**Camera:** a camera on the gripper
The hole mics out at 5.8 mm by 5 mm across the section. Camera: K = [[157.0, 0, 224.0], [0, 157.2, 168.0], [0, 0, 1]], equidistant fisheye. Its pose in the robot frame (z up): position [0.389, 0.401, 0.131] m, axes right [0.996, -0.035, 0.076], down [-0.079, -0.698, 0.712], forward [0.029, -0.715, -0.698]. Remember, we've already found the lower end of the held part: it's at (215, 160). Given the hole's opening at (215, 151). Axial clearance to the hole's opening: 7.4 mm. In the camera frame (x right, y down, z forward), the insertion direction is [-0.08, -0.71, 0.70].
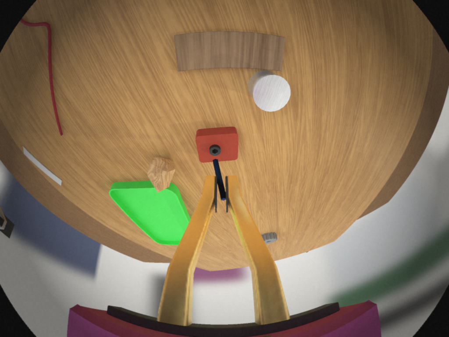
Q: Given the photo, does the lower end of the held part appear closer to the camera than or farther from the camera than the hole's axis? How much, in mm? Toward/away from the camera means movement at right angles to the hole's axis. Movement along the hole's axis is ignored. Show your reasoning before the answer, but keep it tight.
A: Tip at (215, 160), hole at (215, 151)
Gap along the axis ≈ 7.4 mm
Pushed straight in, it lands at (214, 155)
Its miss has a component of 3.5 px farther from the camera
Scale that way ≈ 0.81 px/mm
Offset = 3.5 / 0.81 = 4.3 mm
Final answer: farther, 4.3 mm

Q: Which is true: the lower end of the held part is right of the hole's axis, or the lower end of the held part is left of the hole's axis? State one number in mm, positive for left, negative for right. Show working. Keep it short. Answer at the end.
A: Tip at (215, 160), hole at (215, 151)
Gap along the axis ≈ 7.4 mm
Pushed straight in, it lands at (214, 155)
Its miss has a component of 0.2 px left
Scale that way ≈ 1.06 px/mm
Offset = 0.2 / 1.06 = 0.2 mm
Final answer: +0.2

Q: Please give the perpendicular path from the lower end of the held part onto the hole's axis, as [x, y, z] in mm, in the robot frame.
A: [0.4, 4.4, 0.0]

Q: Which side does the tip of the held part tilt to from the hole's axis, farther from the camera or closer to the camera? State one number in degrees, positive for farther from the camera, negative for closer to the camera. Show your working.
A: If it were straight, the held part would be seen about 42° from end-on
It's seen about 54° from end-on
Its back end leans 54 - 42 = 12° farther from the camera, so its tip points closer to the camera
Final answer: -12

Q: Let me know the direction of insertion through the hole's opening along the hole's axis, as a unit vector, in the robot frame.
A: [0.00, 0.00, -1.00]

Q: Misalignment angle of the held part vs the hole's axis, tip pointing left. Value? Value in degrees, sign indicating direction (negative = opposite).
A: +8

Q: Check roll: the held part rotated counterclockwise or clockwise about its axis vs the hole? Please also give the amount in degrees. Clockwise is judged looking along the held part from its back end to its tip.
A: Unclear from this view: probably between 23° clockwise and 29° counterclockwise. A closer look or another angle would help.

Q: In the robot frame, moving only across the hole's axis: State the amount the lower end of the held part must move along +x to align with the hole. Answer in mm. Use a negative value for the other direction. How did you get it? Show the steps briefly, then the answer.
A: Move right ≈ 0.2 mm, along [1.00, -0.04, 0.00]
Move farther from the camera ≈ -4.4 mm, along [-0.04, -1.00, 0.00]
x: 0.2 × 1.0 + -4.4 × -0.04 = 0.4 mm
Final answer: +0.4

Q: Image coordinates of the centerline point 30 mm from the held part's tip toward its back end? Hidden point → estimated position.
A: (221, 189)
